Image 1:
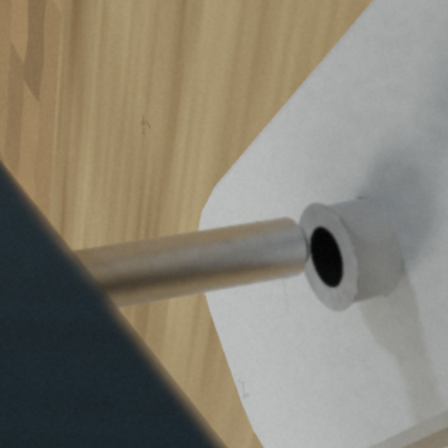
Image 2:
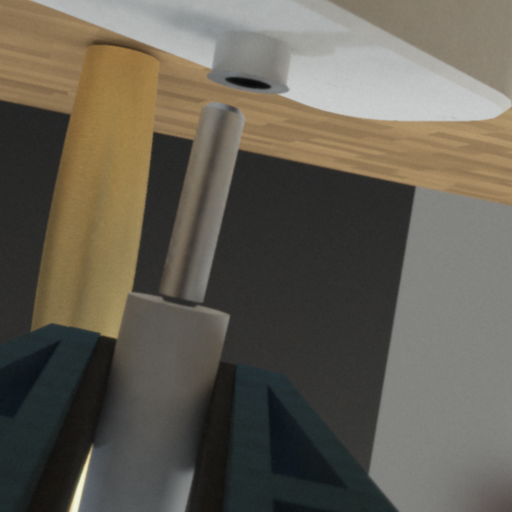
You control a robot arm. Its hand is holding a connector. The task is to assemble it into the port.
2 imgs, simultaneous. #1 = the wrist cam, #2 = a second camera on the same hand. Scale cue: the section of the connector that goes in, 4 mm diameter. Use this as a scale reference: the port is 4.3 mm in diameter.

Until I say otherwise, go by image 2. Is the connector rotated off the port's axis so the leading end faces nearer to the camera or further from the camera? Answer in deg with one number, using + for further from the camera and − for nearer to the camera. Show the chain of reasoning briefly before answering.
If it were straight, the connector would be seen about 80° from end-on
It's seen about 80° from end-on
Its tail end leans 80 - 80 = 0°
So: 0
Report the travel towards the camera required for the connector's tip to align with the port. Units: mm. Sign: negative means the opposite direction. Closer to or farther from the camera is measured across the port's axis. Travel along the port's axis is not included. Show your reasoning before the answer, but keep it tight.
Image 2: leading end at (224, 106), port at (248, 82)
Image 1: leading end at (298, 245), port at (326, 256)
Let g be the gap along the axis, d the offset away from image 2's camera, and s the offset to the right in image 2
s ≈ -1.7 mm
In image 2 it looks 2.4 mm out along the axis: 0.98 g + 0.2 d = 2.4
In image 1 it looks -1.2 mm across the axis (down is positive): -0.56 d + 0.83 s = -1.2
Solving: g = 2.5 mm, d = -0.4 mm
So: -0.4
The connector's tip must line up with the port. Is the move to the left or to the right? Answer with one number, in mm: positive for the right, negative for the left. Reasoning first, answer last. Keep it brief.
Leading end at (224, 106), port at (248, 82)
Gap along the axis ≈ 2.6 mm
Pushed straight in, it lands at (229, 78)
Its miss has a component of 19.2 px to the left
Scale that way ≈ 11.22 px/mm
Offset = 19.2 / 11.22 = 1.7 mm
So: 1.7
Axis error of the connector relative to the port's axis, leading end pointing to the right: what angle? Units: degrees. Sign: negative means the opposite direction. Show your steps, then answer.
Leading end at (224, 106)
30 mm back along its center line: (148, 436)
If it were straight, that would be at (169, 439)
The difference has a component of 21.5 px to the left
At about 11.31 px/mm, that's 21.5 / 11.31 = 1.9 mm
Its tail end leans asin(1.9 / 30) = 4° that way, so its leading end points to the right
So: 4
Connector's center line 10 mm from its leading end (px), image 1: (162, 268)
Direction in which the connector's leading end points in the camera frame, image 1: [0.93, -0.11, 0.35]
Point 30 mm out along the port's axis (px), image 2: (193, 413)
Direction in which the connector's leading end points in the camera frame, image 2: [0.22, -0.97, 0.01]
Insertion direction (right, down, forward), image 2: [0.16, -0.99, 0.00]
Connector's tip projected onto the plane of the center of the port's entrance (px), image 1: (331, 237)
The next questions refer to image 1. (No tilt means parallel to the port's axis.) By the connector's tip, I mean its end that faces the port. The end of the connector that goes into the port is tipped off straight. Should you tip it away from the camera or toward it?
toward
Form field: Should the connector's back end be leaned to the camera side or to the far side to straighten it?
The back end should be leaned 2° to the far side.
